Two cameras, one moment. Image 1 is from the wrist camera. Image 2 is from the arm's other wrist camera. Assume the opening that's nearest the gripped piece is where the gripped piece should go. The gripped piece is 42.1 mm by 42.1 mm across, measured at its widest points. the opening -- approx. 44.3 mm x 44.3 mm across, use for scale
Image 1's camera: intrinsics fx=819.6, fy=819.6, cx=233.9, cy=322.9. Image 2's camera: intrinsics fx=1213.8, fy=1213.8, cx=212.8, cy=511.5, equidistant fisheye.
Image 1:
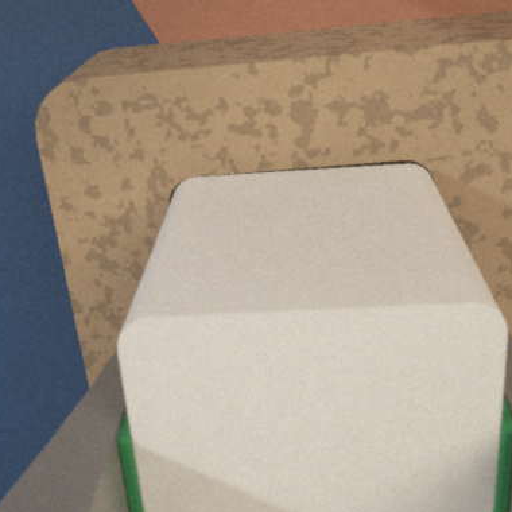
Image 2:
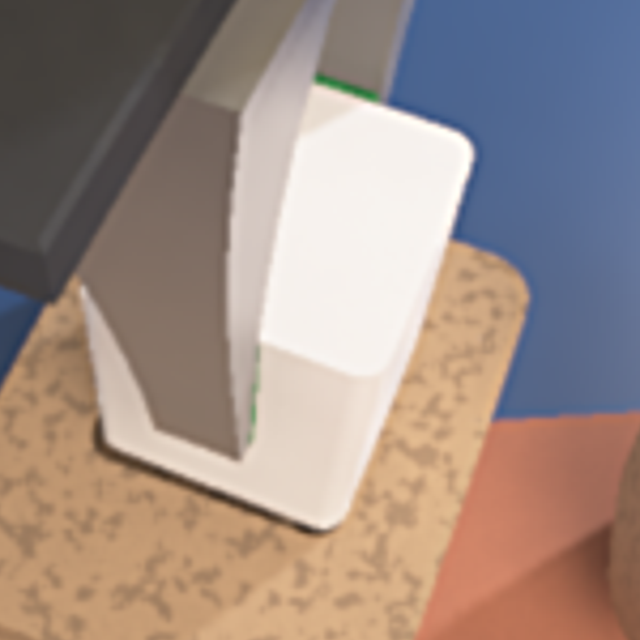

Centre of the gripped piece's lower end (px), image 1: [305, 289]
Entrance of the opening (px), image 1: [305, 290]
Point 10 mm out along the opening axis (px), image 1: [306, 316]
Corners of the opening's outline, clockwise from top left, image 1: [164, 179], [435, 157], [431, 390], [196, 402]
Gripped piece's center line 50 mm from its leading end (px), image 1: [314, 466]
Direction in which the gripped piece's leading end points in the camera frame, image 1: [0.06, -0.46, 0.89]
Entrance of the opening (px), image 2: [254, 385]
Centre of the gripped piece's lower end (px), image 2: [264, 380]
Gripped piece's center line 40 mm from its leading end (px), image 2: [277, 245]
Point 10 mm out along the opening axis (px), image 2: [256, 356]
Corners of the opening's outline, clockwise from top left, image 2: [184, 245], [417, 325], [333, 545], [81, 450]
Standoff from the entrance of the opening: 3 mm
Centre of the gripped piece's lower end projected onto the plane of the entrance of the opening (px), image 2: [263, 388]
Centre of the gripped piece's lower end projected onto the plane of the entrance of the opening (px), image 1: [305, 282]
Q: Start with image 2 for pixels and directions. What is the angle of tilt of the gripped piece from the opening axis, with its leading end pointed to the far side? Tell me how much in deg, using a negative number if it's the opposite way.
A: 0
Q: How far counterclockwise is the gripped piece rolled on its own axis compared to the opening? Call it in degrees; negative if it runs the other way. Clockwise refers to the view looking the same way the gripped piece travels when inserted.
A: -1
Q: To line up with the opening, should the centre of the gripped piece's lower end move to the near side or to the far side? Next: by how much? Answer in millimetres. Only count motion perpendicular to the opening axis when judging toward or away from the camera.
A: Far side, 1 mm
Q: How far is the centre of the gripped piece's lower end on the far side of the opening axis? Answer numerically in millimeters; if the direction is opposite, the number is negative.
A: -1
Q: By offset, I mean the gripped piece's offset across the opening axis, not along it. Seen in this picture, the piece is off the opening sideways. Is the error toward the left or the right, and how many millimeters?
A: Toward the right, 1 mm
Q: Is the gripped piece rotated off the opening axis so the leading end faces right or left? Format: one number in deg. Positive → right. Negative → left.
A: 0
